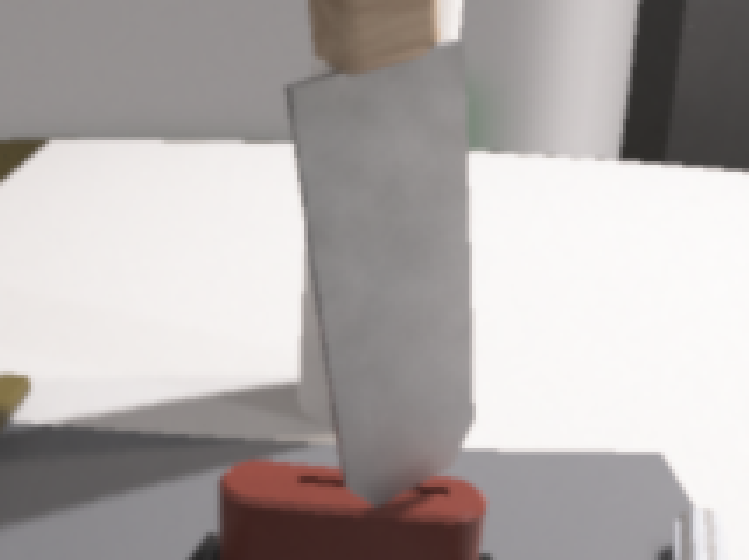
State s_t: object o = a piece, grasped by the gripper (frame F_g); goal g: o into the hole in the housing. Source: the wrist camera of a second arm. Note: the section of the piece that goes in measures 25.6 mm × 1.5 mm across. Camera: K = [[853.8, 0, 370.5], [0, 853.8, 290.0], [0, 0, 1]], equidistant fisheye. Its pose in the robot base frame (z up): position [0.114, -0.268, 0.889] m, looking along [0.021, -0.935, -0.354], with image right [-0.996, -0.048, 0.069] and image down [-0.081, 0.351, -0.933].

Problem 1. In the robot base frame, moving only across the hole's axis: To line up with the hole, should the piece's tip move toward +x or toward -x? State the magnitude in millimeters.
6.9 mm +x
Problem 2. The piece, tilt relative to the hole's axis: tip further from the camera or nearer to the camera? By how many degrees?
16 degrees further
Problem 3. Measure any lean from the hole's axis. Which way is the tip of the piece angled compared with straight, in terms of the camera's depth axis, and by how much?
Away from the camera, 16°
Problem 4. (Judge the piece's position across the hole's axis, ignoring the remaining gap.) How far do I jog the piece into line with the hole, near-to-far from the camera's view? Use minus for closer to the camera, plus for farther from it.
+2.7 mm
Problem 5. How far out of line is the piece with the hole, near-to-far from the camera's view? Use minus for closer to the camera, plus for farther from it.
-2.7 mm
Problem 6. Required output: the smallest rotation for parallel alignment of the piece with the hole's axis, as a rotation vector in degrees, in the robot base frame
[16, -8, 0]
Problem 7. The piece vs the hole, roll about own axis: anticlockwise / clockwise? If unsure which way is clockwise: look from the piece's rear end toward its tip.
Anticlockwise
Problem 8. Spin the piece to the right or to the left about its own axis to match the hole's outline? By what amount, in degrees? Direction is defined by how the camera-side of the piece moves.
35 degrees left
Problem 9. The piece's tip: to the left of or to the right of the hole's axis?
Right
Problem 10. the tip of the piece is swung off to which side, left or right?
right
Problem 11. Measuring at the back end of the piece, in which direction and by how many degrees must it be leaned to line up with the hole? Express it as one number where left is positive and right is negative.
-8°
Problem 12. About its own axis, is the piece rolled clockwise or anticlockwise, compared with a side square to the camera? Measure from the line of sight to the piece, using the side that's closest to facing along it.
Anticlockwise
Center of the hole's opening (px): [373, 485]
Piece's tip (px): [414, 485]
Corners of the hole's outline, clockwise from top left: [298, 475], [448, 487], [449, 494], [297, 482]
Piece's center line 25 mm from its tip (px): [405, 371]
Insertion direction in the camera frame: [-0.07, 0.95, 0.30]
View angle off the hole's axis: 59 degrees
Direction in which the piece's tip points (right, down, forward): [0.09, 0.83, 0.54]
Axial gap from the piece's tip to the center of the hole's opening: 2.4 mm
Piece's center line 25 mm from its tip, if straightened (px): [428, 350]
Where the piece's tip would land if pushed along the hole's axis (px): [412, 497]
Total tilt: 18 degrees
